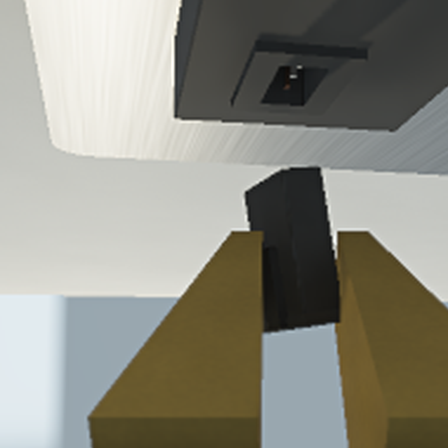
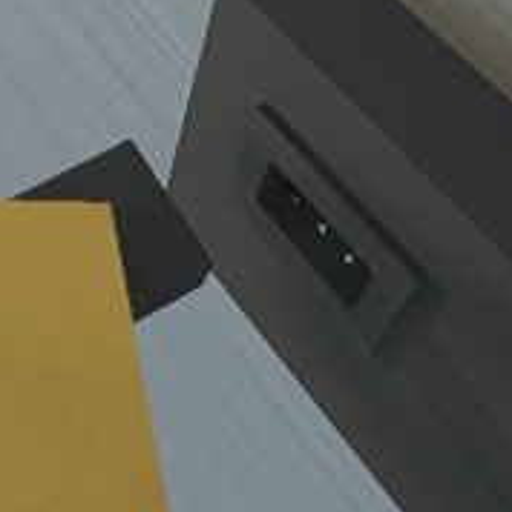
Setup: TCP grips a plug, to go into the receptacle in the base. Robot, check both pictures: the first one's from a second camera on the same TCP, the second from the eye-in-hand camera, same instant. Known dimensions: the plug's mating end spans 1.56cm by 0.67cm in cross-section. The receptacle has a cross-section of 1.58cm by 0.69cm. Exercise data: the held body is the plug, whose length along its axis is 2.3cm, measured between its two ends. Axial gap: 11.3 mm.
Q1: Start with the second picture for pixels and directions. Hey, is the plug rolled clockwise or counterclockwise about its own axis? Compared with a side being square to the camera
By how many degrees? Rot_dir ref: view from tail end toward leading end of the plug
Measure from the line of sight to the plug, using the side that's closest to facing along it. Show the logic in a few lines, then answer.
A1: Across its leading end, its midline runs from (127, 150) to (209, 276)
Square to the camera, that would run from (130, 143) to (204, 280)
So it's rolled about 15° counterclockwise
Answer: counterclockwise, 15°

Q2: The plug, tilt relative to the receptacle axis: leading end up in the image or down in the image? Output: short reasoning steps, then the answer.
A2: Leading end at (167, 211)
10 mm back along its center line: (81, 257)
If it were straight, that would be at (82, 250)
The difference has a component of 5.4 px down in the image
At about 10.29 px/mm, that's 5.4 / 10.29 = 0.5 mm
Its tail end leans asin(0.5 / 10) = 3° that way, so its leading end points up in the image
Answer: up

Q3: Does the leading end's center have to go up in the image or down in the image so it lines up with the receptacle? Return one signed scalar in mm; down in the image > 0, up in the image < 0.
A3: 8.2

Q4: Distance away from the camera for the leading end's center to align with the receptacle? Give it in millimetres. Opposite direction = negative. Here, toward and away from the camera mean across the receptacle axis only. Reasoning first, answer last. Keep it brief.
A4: The second picture: leading end at (167, 211), receptacle at (310, 233)
The first picture: leading end at (280, 179), receptacle at (292, 87)
Let g be the gap along the axis, d the offset away from the second picture's camera, and s the offset downward in the second picture
s ≈ -8.2 mm
In the second picture it looks 11.4 mm out along the axis: 0.84 g + 0.55 d + 0.03 s = 11.4
In the first picture it looks -2.0 mm across the axis (right is positive): 0.78 d + 0.62 s = -2.0
Solving: g = 11.3 mm, d = 4.0 mm
Answer: -4.0

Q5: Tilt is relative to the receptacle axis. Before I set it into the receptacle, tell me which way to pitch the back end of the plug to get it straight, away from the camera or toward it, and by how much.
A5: Toward the camera by 9°

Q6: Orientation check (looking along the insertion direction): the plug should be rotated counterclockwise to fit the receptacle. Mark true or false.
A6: True

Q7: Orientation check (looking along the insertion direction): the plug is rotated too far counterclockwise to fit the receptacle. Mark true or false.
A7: False

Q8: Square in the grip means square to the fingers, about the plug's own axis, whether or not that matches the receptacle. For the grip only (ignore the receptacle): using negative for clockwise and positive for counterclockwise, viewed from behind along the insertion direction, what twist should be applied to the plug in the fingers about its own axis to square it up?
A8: 23°

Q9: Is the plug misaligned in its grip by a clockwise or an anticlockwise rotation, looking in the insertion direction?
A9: Clockwise
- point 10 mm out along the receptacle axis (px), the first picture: (293, 155)
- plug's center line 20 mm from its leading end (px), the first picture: (300, 308)
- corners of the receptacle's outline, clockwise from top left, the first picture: (280, 65), (330, 68), (304, 106), (259, 103)
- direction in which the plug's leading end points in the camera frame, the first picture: [-0.15, -0.99, 0.06]
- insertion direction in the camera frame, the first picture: [0.00, -0.99, 0.10]
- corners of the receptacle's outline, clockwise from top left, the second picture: (270, 158), (374, 273), (351, 311), (254, 199)
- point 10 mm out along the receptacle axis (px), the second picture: (231, 273)
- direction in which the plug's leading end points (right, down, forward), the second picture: [0.86, -0.44, 0.25]
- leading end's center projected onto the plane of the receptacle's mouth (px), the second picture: (255, 171)
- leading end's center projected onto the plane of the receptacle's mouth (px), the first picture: (280, 107)
